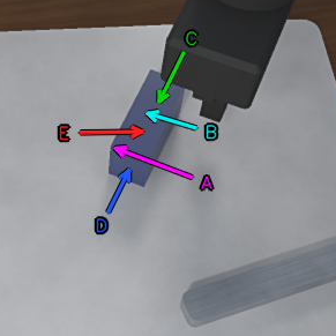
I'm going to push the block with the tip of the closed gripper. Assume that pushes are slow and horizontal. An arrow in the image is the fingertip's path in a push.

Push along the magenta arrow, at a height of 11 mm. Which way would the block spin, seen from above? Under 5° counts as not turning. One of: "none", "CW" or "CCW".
CW
